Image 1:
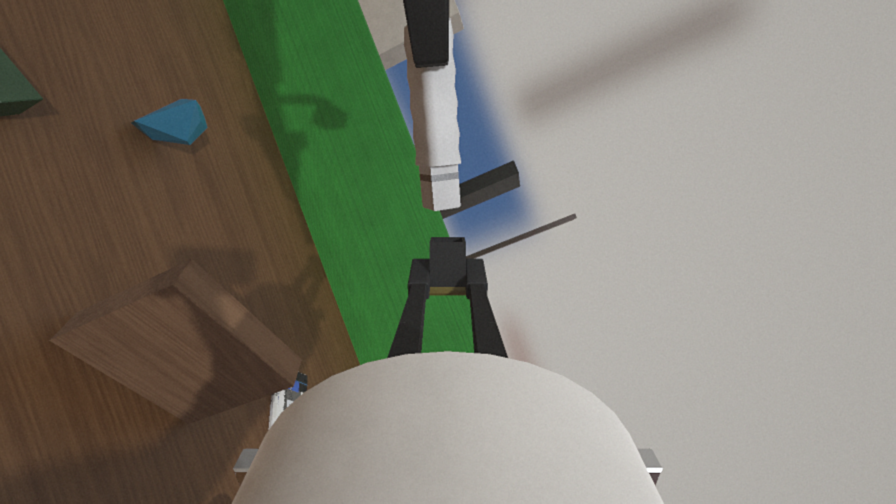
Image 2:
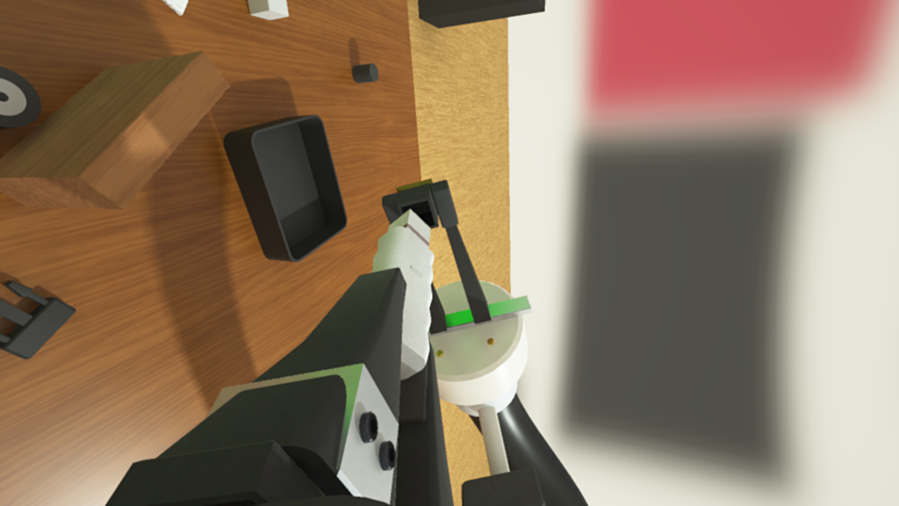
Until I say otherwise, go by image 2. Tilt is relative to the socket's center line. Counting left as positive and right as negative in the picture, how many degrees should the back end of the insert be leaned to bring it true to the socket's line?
-2°
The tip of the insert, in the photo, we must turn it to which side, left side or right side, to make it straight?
left
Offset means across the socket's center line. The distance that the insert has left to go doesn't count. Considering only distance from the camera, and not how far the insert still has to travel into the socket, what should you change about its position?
Move it farther from the camera
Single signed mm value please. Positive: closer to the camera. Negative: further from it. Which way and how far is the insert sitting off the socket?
1
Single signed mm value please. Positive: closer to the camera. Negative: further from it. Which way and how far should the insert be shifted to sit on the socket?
-1
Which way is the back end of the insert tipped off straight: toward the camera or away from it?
The back end is tipped away from the camera.
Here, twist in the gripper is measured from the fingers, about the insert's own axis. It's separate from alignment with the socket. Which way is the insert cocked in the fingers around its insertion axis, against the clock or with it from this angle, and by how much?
Against the clock, 26°
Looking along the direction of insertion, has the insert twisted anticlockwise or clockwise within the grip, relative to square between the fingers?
anticlockwise
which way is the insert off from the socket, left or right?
left
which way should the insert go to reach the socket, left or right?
right
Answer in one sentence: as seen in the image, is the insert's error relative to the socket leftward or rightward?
Its error is leftward.
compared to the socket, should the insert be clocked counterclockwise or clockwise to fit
clockwise
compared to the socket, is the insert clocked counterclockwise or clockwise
counterclockwise
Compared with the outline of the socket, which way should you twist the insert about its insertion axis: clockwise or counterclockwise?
Twist it clockwise.
